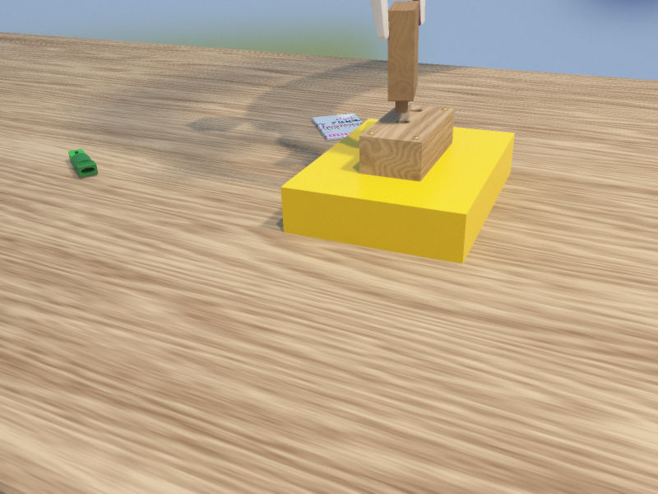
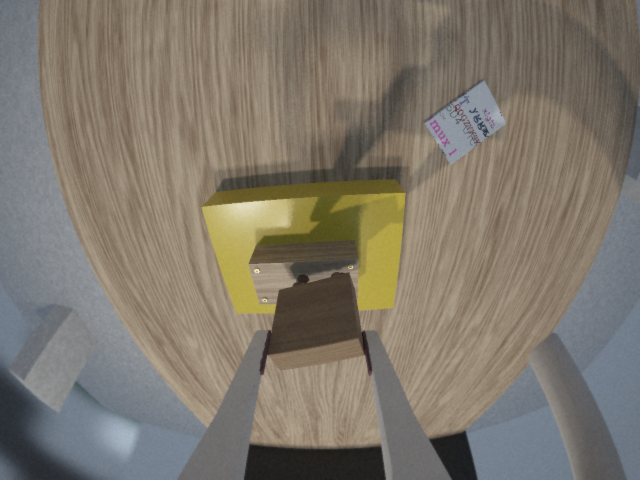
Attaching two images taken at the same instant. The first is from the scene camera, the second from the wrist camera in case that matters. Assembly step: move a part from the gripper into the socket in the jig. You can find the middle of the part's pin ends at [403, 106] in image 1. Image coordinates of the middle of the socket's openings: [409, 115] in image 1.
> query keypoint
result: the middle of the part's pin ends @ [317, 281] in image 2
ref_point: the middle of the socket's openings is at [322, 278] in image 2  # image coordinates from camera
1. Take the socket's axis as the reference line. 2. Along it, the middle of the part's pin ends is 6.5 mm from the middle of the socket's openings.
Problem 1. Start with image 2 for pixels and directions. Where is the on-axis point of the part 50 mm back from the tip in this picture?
[316, 338]
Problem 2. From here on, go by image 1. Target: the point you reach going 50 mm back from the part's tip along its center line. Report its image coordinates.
[403, 26]
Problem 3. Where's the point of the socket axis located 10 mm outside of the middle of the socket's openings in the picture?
[410, 100]
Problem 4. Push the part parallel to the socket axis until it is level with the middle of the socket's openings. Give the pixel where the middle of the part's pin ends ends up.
[402, 116]
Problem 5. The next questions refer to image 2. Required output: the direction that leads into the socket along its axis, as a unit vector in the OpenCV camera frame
[0.01, -0.52, 0.86]
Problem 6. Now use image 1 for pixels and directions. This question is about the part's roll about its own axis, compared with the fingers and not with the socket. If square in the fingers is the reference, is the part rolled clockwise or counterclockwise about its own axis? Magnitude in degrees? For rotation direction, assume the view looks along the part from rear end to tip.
Counterclockwise, 18°
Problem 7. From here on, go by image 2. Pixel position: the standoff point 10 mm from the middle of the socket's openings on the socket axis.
[322, 288]
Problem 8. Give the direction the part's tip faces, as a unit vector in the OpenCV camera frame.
[0.00, -0.50, 0.87]
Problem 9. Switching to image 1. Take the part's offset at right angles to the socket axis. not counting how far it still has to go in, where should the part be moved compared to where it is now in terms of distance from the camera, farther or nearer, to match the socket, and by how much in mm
farther, 2.0 mm
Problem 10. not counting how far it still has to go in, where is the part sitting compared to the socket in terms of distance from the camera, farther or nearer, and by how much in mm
nearer, 2.0 mm
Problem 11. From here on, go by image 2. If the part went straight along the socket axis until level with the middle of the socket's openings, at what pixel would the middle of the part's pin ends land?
[317, 275]
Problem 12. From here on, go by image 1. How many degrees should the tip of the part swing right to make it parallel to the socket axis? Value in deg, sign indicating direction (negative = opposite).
-1
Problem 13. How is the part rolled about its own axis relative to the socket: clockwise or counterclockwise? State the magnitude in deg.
Counterclockwise, 14°
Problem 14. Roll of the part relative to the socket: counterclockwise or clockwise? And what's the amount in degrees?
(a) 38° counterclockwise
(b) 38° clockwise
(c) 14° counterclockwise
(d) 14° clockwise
c
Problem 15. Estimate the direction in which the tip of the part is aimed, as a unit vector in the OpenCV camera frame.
[0.04, 0.90, 0.44]
